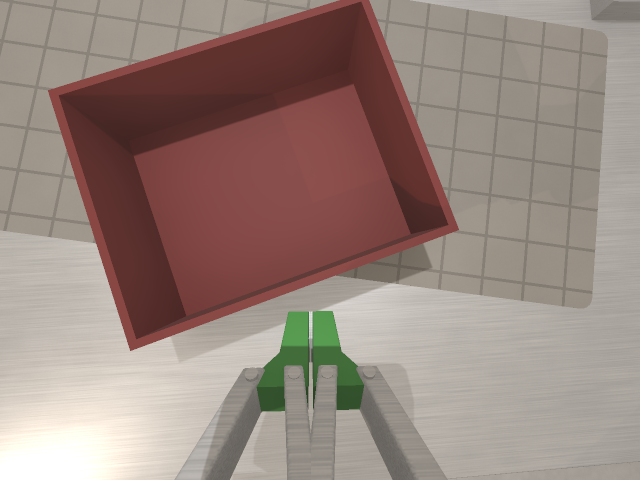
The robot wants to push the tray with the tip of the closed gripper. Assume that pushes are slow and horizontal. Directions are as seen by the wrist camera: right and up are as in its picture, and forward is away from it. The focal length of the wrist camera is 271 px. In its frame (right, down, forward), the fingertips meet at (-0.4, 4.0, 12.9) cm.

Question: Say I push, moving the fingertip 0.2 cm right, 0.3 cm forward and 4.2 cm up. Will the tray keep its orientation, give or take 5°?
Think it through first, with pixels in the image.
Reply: The push goes from (310, 323) to (314, 235).
In the image, it goes mostly up.
The center of mass is at (266, 181). Projected to the push's height, it's at (257, 164).
The push's line passes right of the center of mass.
Pushing up, right of the center of mass, turns it counterclockwise.
Answer: No

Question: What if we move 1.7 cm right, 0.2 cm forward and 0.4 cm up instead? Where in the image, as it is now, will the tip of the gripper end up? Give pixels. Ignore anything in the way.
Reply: (346, 313)

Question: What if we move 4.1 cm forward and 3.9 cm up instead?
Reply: (312, 242)

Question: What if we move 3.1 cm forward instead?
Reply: (312, 307)

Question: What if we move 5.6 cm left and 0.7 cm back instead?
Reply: (186, 328)
